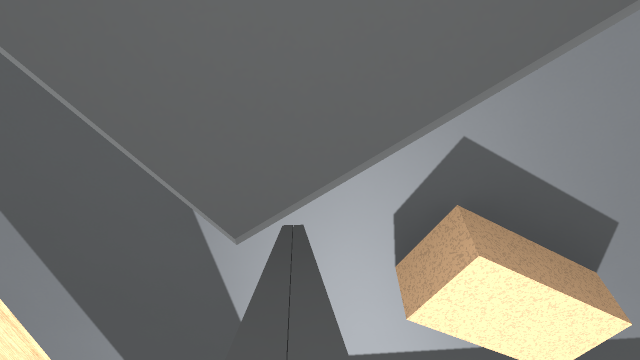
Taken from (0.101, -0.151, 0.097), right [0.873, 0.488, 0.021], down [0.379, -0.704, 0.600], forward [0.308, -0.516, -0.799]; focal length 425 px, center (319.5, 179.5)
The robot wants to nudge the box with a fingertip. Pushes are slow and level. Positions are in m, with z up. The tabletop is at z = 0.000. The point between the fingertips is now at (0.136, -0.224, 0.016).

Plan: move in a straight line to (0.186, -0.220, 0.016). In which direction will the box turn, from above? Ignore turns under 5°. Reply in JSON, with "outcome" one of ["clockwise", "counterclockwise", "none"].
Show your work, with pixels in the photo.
The push goes from (294, 239) to (448, 287).
In the photo, it goes mostly right.
The center of mass is at (508, 294). Projected to the push's height, it's at (514, 308).
The push's line passes through the center of mass.
Pushing right, through the center of mass, slides it with almost no turn.
Answer: {"outcome": "none"}
